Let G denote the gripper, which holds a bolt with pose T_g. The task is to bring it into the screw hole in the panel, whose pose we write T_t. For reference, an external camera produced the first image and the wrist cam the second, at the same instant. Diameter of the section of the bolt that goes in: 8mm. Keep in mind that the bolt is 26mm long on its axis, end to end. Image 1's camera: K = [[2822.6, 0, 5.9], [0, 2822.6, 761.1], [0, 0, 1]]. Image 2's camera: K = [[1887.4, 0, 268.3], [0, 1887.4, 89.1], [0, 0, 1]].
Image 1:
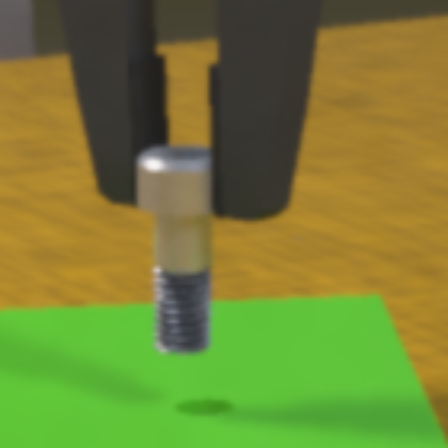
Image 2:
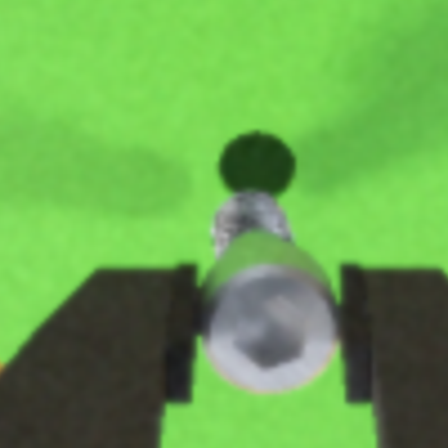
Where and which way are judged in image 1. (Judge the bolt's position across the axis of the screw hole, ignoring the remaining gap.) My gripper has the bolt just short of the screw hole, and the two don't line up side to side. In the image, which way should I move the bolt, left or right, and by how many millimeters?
Right, 2.9 mm
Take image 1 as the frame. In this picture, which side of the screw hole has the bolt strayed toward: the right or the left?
It has strayed toward the left.
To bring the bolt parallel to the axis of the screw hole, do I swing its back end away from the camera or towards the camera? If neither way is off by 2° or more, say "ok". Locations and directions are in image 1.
Away
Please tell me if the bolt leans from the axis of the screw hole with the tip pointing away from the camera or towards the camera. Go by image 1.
Away
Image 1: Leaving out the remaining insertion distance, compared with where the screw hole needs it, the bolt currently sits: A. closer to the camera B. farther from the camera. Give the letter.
A
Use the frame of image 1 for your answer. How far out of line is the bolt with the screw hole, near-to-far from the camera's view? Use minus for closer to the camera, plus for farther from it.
-1.6 mm
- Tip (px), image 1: [182, 347]
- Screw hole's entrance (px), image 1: [204, 406]
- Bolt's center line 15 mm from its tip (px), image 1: [183, 238]
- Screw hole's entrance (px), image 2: [256, 168]
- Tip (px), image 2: [249, 226]
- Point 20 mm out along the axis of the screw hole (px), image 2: [260, 235]
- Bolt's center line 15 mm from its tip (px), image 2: [261, 283]
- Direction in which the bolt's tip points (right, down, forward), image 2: [-0.08, -0.29, 0.95]
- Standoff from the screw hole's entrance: 8.8 mm
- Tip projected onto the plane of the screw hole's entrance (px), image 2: [248, 197]
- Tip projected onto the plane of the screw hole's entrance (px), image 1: [183, 410]
